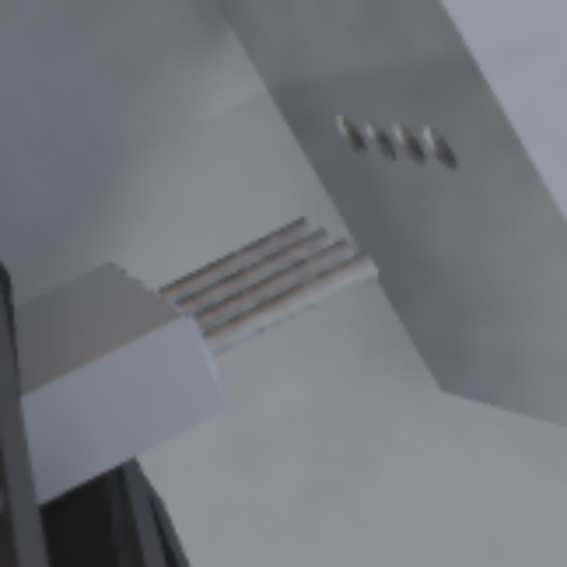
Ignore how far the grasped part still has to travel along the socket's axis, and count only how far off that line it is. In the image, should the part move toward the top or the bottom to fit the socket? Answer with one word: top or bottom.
top
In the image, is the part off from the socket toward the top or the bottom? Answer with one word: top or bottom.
bottom
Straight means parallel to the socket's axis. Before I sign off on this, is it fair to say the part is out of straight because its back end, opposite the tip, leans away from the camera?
Yes
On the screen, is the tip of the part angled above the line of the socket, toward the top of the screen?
No
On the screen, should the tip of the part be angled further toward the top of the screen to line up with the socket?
Yes
